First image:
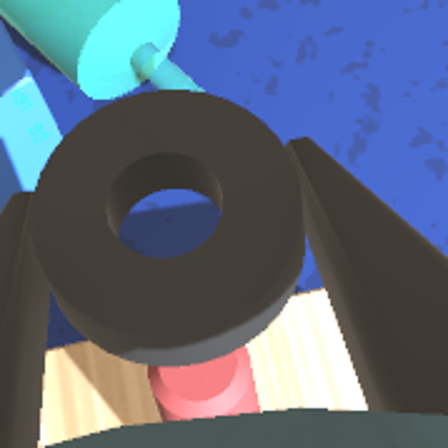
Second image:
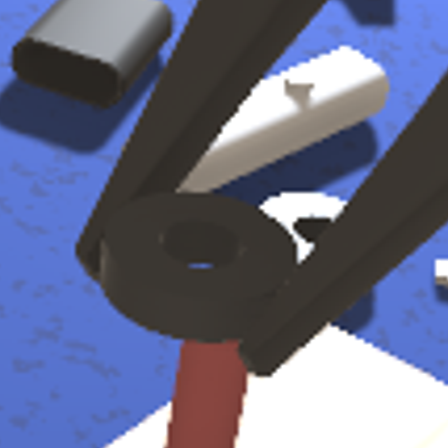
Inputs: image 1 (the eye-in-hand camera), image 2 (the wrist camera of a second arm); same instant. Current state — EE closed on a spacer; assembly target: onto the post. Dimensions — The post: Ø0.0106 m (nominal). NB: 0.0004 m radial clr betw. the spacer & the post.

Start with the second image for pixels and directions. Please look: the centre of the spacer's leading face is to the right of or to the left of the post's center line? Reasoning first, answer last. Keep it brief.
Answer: Leading end at (194, 286), post at (222, 321)
Gap along the axis ≈ 10.0 mm
Pushed straight on, it lands at (184, 344)
Its miss has a component of 33.3 px left
Scale that way ≈ 7.11 px/mm
Offset = 33.3 / 7.11 = 4.7 mm
So: left

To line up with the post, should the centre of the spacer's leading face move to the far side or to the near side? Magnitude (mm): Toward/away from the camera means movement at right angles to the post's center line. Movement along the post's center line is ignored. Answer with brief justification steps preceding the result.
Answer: The second image: leading end at (194, 286), post at (222, 321)
The first image: leading end at (173, 239), post at (197, 361)
Let g be the gap along the axis, d the offset away from the second image's camera, and s the offset to the right in the second image
s ≈ -4.7 mm
In the second image it looks 4.1 mm out along the axis: 0.81 g + 0.58 d + 0.01 s = 4.1
In the first image it looks 11.7 mm out along the axis: 0.4 g - 0.81 d - 0.44 s = 11.7
Solving: g = 10.1 mm, d = -6.9 mm
So: 6.9 mm to the far side

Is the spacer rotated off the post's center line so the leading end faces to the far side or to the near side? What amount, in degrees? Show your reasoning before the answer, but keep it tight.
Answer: If it were straight, the spacer would be seen about 55° from end-on
It's seen about 55° from end-on
Its rear end leans 55 - 55 = 0°
So: 0 degrees
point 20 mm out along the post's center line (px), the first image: (173, 269)
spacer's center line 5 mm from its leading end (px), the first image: (167, 214)
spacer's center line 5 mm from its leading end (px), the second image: (199, 256)
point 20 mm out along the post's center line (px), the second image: (244, 204)
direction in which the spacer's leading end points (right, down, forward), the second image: [-0.03, 0.79, 0.61]
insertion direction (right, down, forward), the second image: [-0.03, 0.79, 0.61]
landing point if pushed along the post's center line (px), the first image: (185, 284)
